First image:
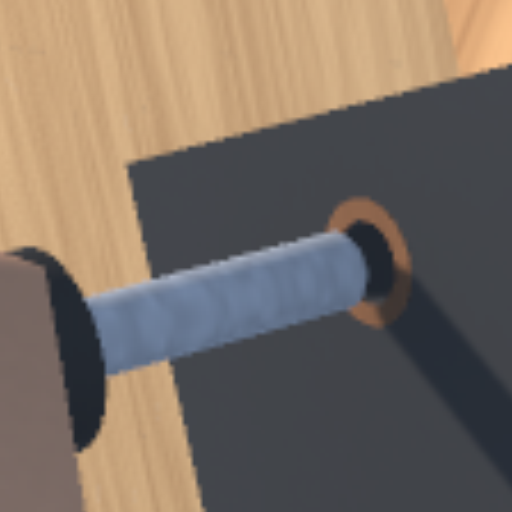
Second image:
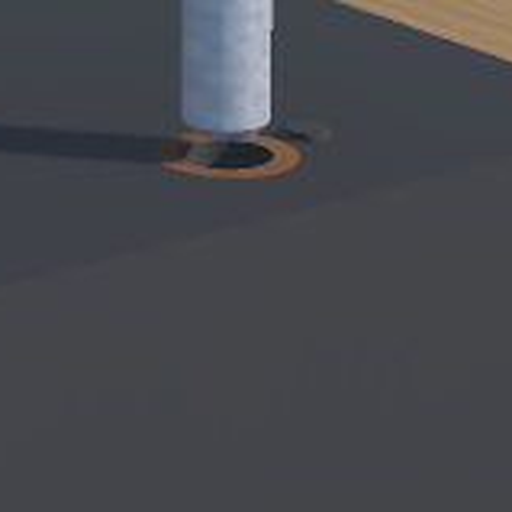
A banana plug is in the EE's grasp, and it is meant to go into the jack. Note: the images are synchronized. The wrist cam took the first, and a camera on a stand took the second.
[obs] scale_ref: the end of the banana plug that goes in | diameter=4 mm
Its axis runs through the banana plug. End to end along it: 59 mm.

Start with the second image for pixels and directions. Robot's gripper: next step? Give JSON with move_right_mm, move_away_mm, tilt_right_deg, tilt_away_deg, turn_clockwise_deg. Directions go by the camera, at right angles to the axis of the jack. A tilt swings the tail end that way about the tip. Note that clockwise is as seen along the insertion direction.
{"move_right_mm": 0.0, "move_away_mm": 0.0, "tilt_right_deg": 0, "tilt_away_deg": 0, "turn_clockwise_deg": 0}
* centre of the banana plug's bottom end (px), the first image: (349,267)
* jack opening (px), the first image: (367,262)
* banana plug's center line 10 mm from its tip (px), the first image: (186,312)
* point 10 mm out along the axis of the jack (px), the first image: (205,306)
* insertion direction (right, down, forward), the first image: [0.90, -0.25, 0.36]
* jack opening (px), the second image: (225,155)
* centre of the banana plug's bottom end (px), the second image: (225,130)
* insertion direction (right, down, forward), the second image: [-0.05, 0.91, 0.40]
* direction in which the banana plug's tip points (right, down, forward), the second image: [-0.04, 0.91, 0.40]
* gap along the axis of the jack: 1 mm
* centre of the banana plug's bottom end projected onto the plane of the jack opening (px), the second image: (225,155)
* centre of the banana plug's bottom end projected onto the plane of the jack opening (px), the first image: (367,262)
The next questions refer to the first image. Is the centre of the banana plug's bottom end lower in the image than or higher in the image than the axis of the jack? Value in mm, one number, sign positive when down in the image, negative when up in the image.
0
